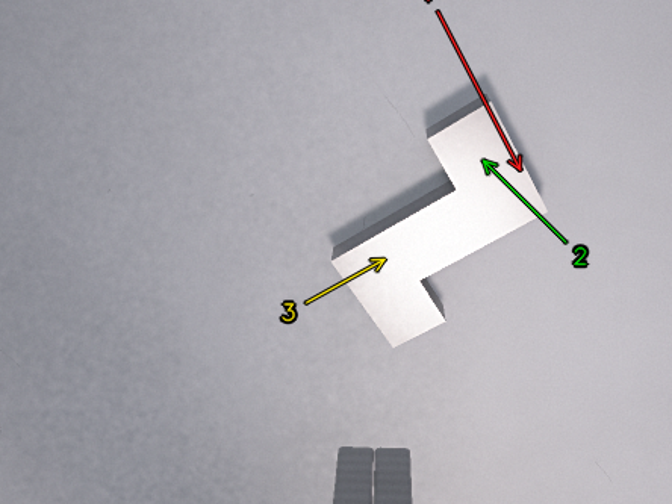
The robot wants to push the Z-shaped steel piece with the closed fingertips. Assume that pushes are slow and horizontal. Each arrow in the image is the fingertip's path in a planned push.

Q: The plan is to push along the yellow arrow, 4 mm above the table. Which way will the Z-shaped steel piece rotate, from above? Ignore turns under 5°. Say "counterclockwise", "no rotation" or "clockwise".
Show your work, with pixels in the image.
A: The push goes from [306, 302] to [384, 259].
In the image, it goes mostly right.
The center of mass is at [436, 230].
The push's line passes through the center of mass.
Pushing right, through the center of mass, slides it with almost no turn.
Answer: no rotation
